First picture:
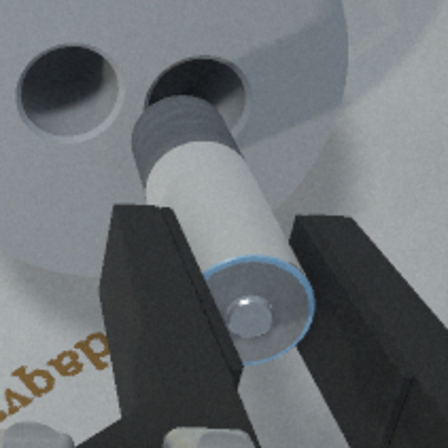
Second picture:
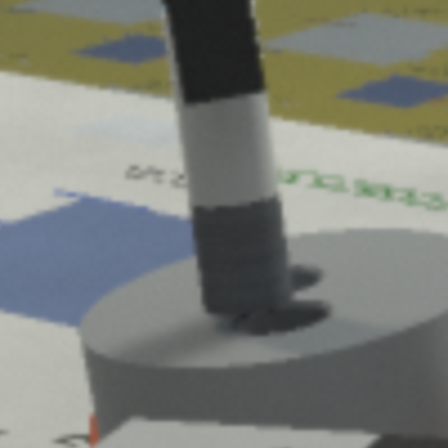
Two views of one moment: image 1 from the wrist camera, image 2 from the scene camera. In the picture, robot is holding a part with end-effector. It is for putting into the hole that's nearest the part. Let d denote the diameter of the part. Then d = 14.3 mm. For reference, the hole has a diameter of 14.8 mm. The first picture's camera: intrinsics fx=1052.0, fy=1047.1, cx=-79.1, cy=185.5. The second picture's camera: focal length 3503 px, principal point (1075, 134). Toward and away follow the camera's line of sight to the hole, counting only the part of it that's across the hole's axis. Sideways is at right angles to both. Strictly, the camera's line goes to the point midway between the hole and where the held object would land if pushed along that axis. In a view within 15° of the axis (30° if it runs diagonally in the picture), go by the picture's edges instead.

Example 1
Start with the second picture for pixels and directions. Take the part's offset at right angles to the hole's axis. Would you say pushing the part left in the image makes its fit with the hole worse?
Yes
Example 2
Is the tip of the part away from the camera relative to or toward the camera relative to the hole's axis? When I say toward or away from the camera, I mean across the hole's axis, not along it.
Away
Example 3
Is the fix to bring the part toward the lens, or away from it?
Toward the lens, 2.4 mm.
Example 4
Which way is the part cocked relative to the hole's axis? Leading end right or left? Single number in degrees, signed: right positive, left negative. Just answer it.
-2
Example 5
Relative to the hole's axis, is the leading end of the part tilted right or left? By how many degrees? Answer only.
Left, 2°
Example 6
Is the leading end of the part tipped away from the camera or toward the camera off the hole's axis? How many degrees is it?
Toward, 4°
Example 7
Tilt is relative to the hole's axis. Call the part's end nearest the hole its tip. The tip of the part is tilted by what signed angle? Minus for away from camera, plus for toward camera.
+4°
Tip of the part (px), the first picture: (178, 138)
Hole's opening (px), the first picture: (197, 106)
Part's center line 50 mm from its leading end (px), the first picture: (248, 313)
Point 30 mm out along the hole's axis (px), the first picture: (254, 199)
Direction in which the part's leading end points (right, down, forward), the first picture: [0.07, -0.42, 0.90]
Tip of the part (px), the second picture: (249, 306)
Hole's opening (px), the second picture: (281, 317)
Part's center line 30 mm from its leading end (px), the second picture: (224, 124)
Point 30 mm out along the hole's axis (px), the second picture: (251, 139)
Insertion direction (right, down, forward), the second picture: [0.10, 0.95, 0.28]
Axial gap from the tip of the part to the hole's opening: 2.0 mm
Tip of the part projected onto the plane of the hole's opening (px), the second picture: (251, 317)
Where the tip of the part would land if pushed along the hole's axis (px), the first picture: (175, 132)
